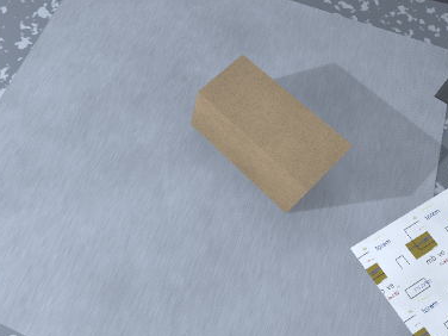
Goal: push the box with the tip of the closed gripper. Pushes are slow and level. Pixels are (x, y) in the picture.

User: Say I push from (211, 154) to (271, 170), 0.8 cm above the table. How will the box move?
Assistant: It slides, and turns counterclockwise by about 15° (seen from above).
